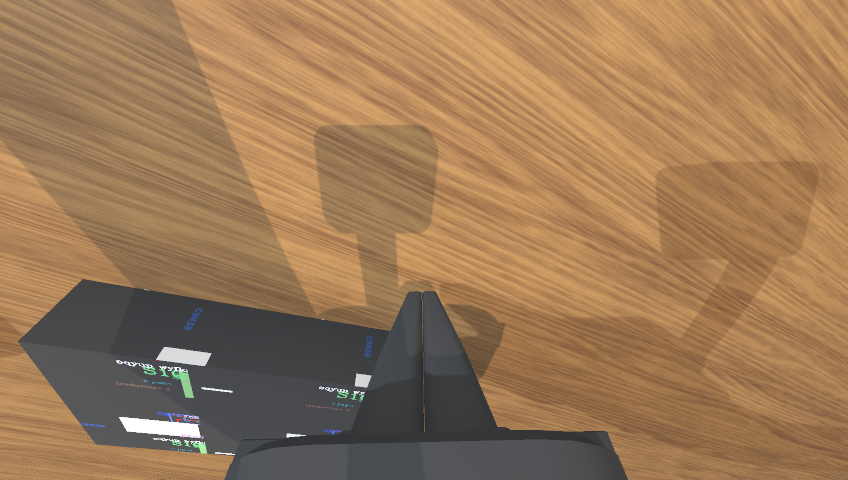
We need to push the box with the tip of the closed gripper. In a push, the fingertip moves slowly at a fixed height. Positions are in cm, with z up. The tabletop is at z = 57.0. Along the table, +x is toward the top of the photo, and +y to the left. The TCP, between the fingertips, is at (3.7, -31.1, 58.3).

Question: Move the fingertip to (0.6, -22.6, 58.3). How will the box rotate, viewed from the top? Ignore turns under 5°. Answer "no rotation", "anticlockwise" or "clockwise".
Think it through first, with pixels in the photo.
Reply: The push goes from (421, 299) to (231, 347).
In the photo, it goes mostly left.
The center of mass is at (246, 389).
The push's line passes above the center of mass.
Pushing left, above the center of mass, turns it counterclockwise.
Answer: anticlockwise

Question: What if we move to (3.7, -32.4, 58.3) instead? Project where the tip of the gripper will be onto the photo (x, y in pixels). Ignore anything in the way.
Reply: (453, 298)

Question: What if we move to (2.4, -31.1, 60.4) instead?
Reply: (422, 363)

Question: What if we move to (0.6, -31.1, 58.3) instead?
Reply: (422, 344)

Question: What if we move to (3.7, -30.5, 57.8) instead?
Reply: (406, 289)
